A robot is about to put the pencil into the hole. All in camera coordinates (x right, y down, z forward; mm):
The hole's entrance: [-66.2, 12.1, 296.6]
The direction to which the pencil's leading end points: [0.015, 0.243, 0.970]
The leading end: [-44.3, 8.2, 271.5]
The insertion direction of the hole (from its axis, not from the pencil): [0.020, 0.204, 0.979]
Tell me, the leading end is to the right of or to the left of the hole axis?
right

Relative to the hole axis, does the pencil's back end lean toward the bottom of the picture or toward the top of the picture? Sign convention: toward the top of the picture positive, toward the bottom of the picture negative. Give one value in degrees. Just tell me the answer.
2

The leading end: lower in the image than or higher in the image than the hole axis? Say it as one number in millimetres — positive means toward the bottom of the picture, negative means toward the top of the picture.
1.4
